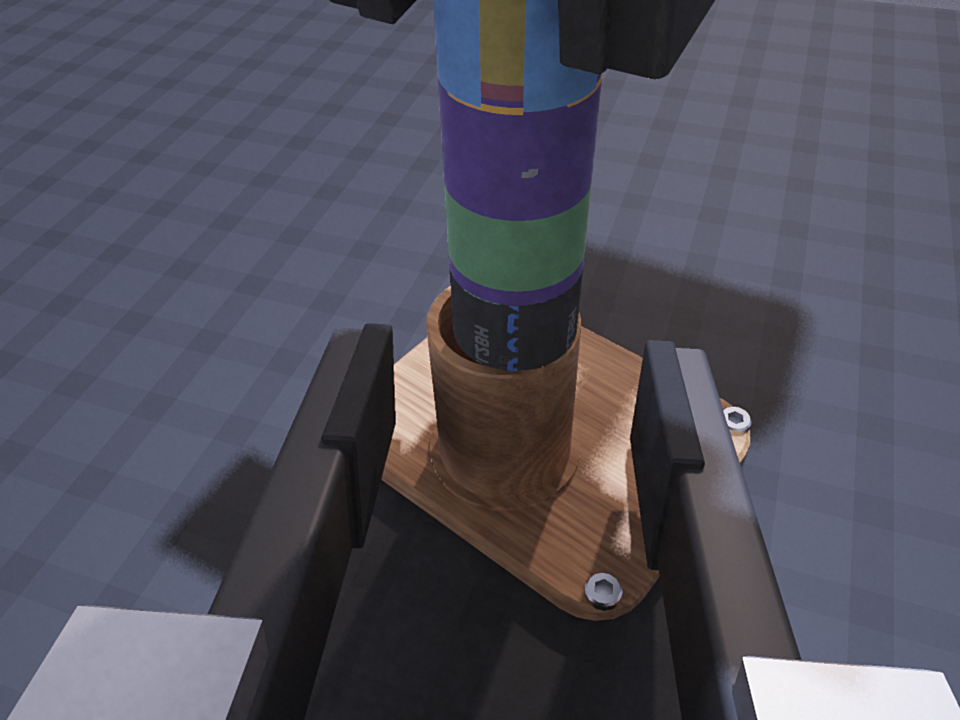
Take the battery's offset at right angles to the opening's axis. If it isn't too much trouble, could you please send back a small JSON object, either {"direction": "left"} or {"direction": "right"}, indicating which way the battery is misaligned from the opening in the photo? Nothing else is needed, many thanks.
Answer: {"direction": "right"}

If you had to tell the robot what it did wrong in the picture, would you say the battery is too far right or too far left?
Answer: I'd say it's too far right.

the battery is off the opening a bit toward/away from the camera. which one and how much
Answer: toward, 4.1 mm

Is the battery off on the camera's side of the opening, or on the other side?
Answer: the camera's side
